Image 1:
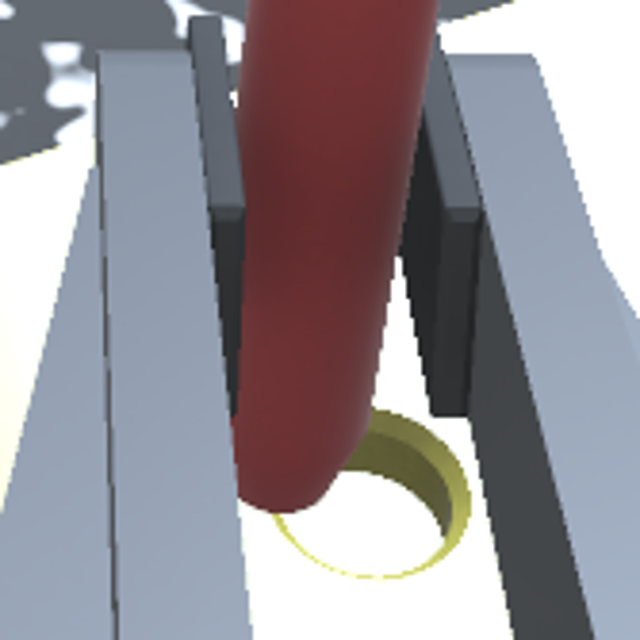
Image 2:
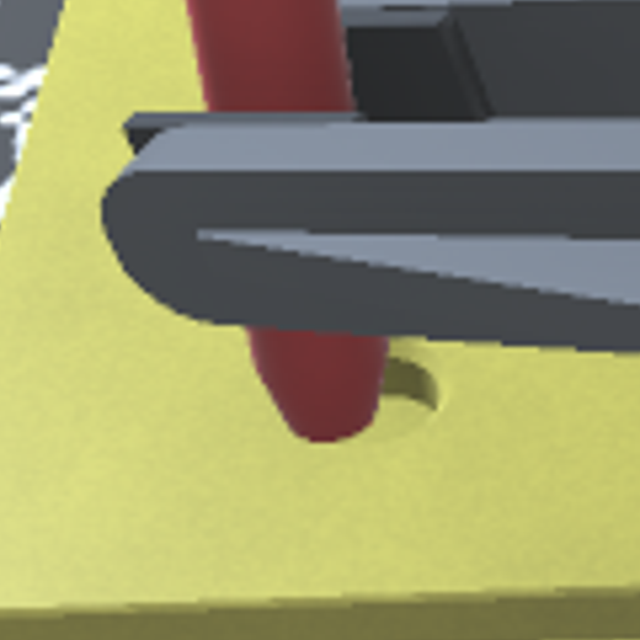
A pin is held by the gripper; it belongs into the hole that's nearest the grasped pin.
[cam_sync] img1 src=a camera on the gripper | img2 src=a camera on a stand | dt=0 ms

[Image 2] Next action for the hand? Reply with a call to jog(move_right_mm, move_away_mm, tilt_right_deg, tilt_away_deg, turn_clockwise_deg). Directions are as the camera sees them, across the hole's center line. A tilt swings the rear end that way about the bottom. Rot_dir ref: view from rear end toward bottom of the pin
jog(2.9, 4.7, 0, 0, 0)
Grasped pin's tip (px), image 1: (276, 466)
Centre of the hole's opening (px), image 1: (367, 490)
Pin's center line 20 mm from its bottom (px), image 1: (311, 225)
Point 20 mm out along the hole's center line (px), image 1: (406, 253)
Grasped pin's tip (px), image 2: (331, 412)
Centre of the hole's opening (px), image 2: (369, 390)
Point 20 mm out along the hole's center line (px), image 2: (334, 169)
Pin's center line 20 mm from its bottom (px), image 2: (293, 186)
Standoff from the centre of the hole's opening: 2.4 mm
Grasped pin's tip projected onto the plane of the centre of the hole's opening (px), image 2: (335, 437)
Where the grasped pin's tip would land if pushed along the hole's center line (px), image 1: (273, 493)
